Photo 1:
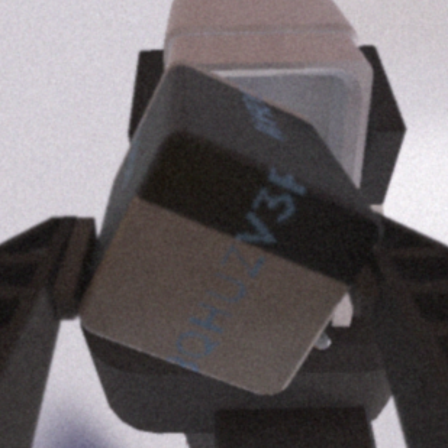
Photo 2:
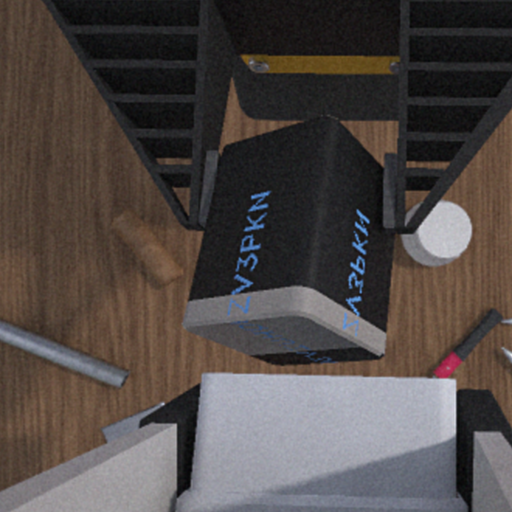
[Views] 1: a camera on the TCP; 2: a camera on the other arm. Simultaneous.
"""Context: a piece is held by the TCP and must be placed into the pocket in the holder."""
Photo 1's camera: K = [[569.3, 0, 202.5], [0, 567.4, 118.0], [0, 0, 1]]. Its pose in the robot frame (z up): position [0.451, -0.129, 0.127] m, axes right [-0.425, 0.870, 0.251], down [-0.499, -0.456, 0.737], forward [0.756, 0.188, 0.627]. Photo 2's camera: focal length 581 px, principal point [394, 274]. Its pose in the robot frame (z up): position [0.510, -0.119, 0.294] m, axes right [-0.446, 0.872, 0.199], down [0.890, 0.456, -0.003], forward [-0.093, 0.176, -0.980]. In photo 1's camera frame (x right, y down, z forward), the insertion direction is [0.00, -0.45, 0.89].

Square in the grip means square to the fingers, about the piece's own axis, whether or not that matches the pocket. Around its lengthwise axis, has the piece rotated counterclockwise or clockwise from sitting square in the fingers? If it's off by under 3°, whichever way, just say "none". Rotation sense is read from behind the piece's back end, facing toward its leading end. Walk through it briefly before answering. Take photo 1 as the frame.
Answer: Across its leading end, its midline runs from [142, 125] to [276, 183]
Square in the fingers, that would run from [136, 157] to [284, 152]
So it's rolled about 27° clockwise
Answer: Clockwise
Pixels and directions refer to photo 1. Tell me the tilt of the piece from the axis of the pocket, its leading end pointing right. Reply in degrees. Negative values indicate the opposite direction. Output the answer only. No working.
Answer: -4
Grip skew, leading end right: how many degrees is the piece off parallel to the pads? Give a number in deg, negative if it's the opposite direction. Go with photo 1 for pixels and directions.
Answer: -3
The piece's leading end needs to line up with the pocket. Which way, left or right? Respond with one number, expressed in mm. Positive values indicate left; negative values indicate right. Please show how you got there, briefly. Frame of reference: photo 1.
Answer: Leading end at [210, 155], pocket at [266, 152]
Gap along the axis ≈ 6.6 mm
Pushed straight in, it lands at [210, 136]
Its miss has a component of 54.1 px left
Scale that way ≈ 5.56 px/mm
Offset = 54.1 / 5.56 = 9.7 mm
Answer: -9.7
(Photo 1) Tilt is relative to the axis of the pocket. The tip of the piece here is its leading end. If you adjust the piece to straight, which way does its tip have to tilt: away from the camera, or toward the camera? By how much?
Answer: Toward the camera, 9 degrees
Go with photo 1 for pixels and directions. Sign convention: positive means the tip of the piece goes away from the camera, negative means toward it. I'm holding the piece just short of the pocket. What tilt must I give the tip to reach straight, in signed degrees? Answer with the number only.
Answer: -9
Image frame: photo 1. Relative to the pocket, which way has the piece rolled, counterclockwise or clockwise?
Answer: Clockwise
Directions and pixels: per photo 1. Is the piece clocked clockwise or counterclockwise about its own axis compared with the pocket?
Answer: Clockwise
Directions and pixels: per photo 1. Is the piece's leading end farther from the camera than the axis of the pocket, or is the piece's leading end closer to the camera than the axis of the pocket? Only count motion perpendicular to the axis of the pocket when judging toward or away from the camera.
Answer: Closer
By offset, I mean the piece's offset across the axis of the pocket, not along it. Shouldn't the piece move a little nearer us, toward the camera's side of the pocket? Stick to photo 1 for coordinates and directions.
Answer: No
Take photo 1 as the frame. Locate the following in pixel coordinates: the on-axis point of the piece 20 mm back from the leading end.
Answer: [219, 209]
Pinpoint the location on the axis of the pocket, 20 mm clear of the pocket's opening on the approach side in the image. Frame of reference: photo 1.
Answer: [279, 219]
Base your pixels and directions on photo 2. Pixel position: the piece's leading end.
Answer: [286, 344]
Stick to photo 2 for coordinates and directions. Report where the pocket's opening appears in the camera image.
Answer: [341, 383]
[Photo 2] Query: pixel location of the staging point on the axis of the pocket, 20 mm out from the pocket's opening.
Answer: [346, 264]
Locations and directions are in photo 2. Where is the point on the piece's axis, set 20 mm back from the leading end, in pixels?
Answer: [303, 240]
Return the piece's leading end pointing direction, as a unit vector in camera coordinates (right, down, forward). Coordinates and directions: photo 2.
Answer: [-0.08, 0.92, -0.39]
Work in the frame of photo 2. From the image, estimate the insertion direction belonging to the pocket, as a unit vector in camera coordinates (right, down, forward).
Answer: [-0.03, 0.97, -0.24]
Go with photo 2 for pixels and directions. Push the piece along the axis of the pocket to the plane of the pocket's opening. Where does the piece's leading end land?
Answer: [284, 383]
